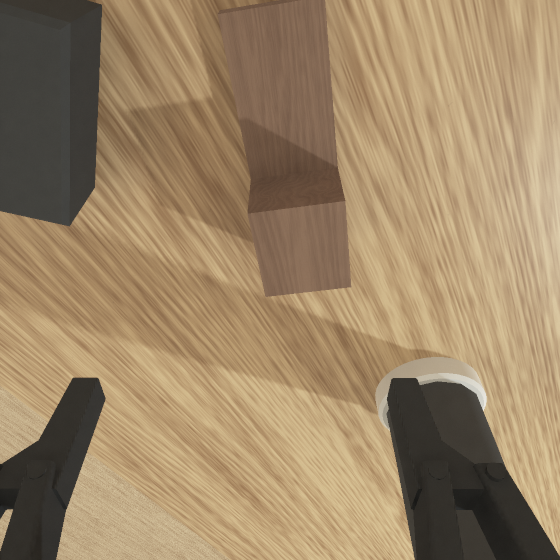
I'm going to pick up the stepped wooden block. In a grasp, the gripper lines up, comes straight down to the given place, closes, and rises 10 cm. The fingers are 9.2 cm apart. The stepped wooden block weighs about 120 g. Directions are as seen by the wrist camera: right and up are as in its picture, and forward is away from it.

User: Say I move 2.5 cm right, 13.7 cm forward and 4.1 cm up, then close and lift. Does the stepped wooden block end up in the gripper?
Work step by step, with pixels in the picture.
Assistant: Open fingertips: (228, 270) and (378, 270)
Their height above the table: 3.3 cm
Way in: clear.
The fingers overlap it by 1.7 cm from their tips.
Width at the pads: 5.1 cm
Once gripped, the pads press on it head-on.
Weight: about 120 g
Center of mass: (296, 197), 4.4 cm horizontally from the middle of where it's gripped
The pads can hold that.
Answer: Yes

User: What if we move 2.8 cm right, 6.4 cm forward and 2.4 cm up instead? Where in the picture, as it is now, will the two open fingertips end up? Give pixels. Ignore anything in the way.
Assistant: (215, 304) and (417, 305)

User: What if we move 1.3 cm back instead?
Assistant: (86, 398) and (398, 399)

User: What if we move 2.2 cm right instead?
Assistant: (171, 388) and (457, 389)

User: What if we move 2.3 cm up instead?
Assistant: (102, 315) and (388, 316)
